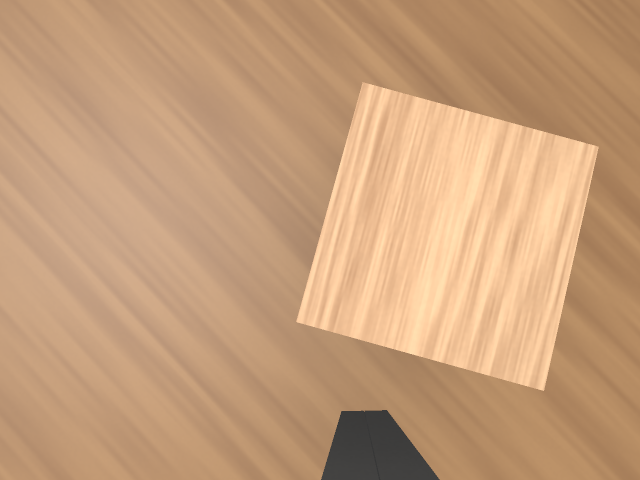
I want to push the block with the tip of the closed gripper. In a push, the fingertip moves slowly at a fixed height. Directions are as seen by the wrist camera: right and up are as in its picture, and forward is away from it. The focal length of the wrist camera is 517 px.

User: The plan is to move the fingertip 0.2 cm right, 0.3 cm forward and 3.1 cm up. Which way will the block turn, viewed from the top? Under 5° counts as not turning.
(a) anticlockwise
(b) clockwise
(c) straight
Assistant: b

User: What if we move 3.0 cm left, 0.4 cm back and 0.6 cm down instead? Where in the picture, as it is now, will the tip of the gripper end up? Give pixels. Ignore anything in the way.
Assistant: (210, 478)
